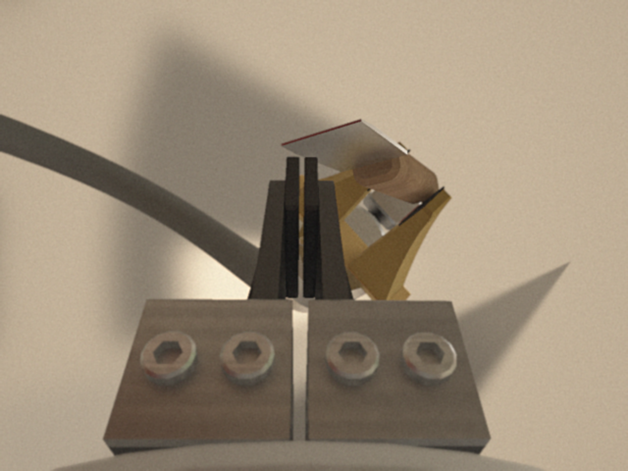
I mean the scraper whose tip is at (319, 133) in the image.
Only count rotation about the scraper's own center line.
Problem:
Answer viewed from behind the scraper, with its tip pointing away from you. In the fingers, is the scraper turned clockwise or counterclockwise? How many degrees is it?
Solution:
counterclockwise, 30.0°
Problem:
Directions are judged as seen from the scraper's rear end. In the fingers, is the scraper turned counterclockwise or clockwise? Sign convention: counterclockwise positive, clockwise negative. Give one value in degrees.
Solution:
30.0
